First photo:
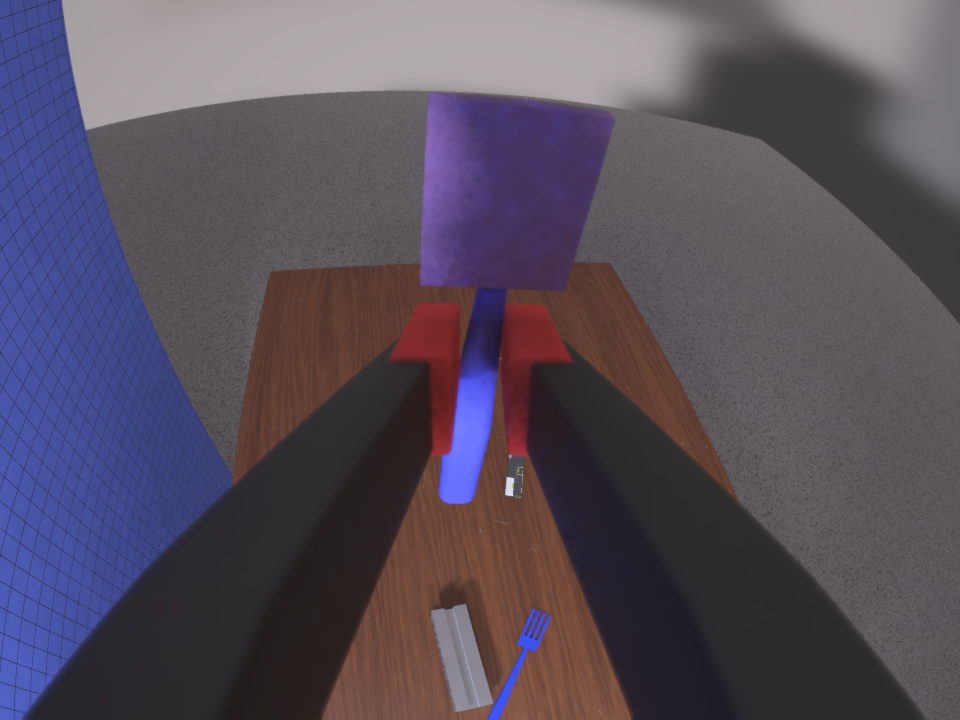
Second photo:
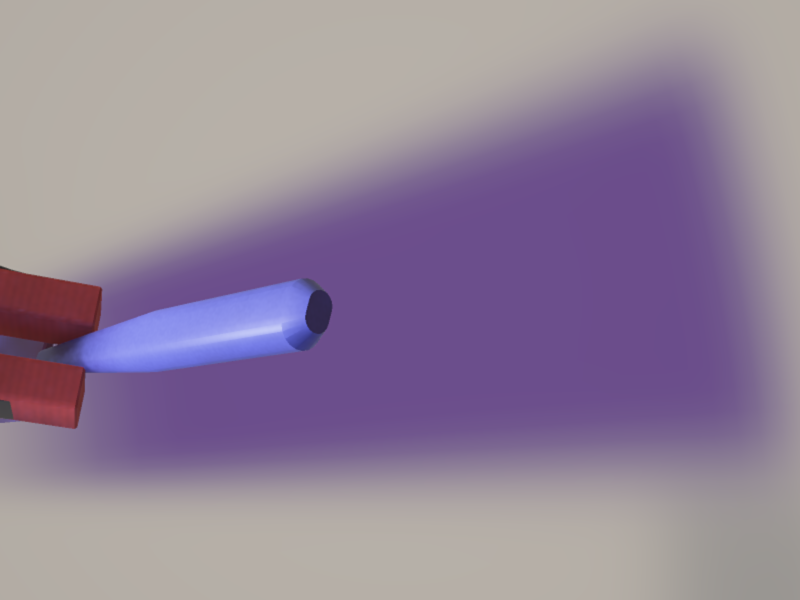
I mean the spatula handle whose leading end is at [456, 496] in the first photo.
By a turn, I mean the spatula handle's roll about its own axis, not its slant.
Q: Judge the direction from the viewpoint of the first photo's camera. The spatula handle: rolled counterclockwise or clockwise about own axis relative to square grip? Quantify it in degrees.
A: counterclockwise, 4.3 deg
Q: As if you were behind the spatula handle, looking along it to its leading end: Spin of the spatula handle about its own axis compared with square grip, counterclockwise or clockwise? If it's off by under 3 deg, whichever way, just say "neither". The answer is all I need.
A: counterclockwise
